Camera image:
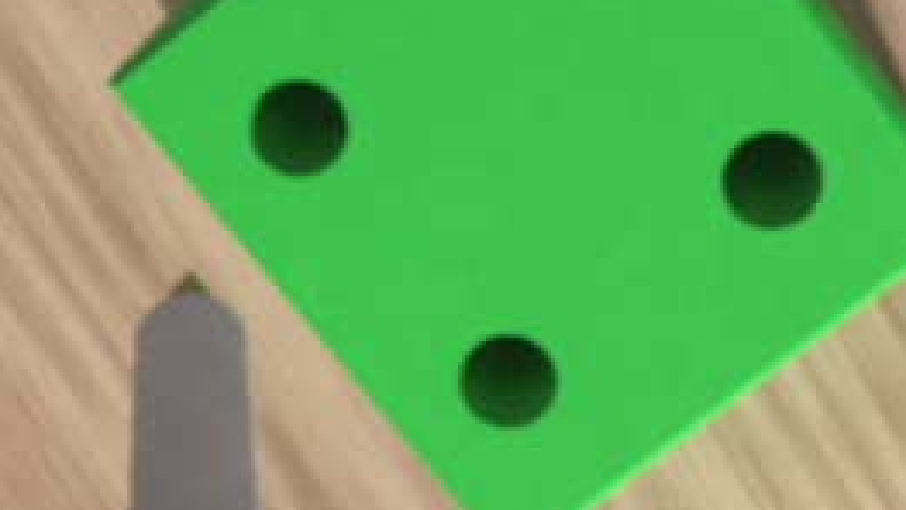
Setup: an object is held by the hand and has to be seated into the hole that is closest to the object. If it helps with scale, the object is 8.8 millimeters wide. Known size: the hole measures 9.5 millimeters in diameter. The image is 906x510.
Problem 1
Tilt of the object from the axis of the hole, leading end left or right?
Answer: Left
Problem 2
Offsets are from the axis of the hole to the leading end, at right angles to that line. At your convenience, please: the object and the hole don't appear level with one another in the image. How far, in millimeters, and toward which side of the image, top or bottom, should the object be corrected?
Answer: Toward the top, 7 mm
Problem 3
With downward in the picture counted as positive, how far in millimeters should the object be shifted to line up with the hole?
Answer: -7 mm
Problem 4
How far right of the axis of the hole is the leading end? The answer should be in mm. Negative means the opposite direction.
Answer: -6
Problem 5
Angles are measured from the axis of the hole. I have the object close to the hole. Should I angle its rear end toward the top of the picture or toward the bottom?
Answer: Top
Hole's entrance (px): [298, 128]
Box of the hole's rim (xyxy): [248, 78, 349, 177]
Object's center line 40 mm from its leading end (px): [193, 450]
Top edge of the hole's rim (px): [298, 78]
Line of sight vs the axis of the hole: 12°
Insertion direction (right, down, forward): [0.09, -0.23, 0.97]
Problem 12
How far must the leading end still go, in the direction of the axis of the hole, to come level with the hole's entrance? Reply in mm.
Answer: Unclear when looking along the axis: about 7 to 34 mm. A look from the side would help.
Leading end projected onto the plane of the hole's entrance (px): [233, 197]
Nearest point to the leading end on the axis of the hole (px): [263, 198]
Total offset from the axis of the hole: 9 mm
